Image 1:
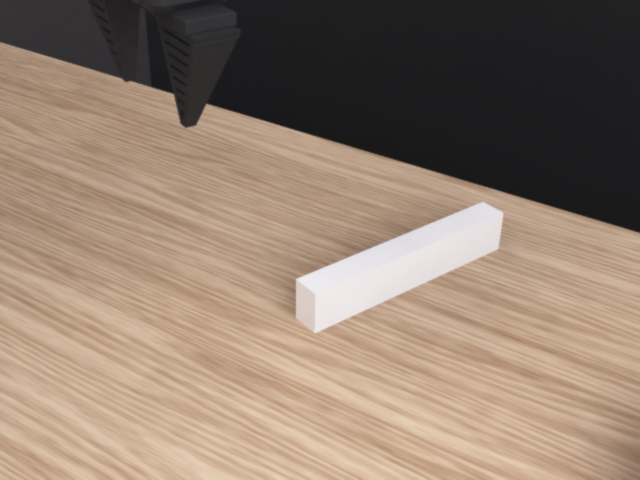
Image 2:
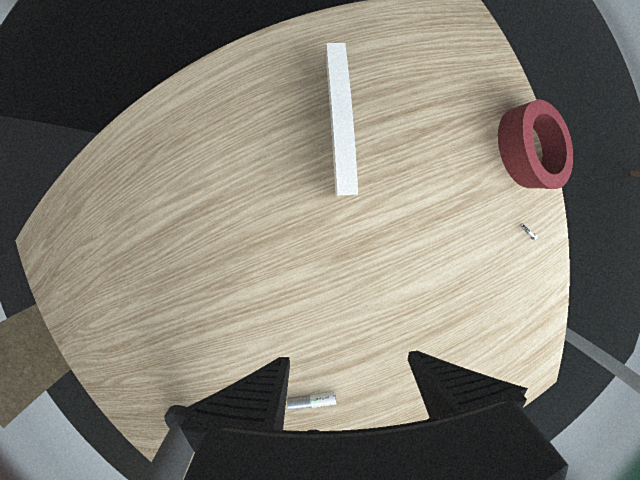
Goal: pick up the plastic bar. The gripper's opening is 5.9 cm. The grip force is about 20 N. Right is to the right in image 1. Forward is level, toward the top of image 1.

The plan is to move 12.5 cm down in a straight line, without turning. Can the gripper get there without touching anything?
Yes
